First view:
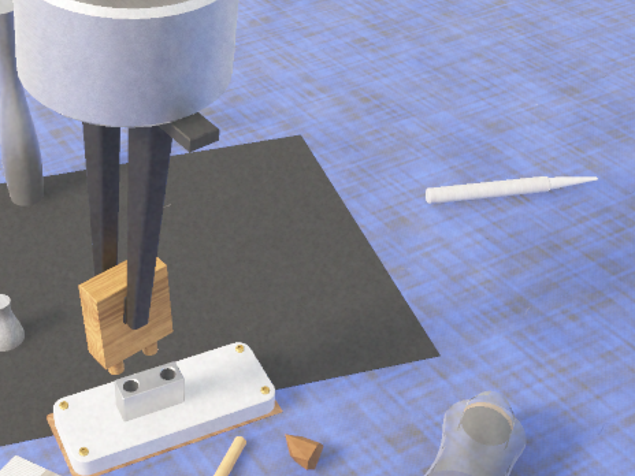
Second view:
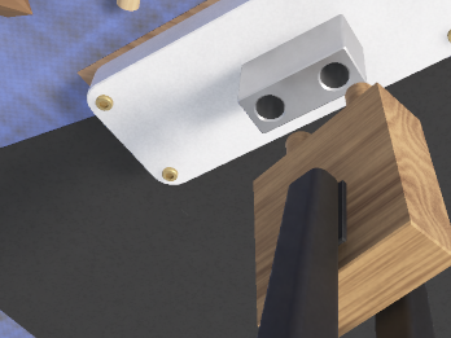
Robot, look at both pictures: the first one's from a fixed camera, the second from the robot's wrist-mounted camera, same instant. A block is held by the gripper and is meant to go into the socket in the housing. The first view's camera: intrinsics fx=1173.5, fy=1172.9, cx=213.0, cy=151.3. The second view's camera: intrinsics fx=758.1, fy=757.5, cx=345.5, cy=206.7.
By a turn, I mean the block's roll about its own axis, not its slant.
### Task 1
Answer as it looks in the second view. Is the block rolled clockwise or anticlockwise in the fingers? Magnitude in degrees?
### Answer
0 degrees

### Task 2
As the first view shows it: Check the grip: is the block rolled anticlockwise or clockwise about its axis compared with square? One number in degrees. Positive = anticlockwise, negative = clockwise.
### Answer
0

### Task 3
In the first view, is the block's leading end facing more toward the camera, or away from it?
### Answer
away
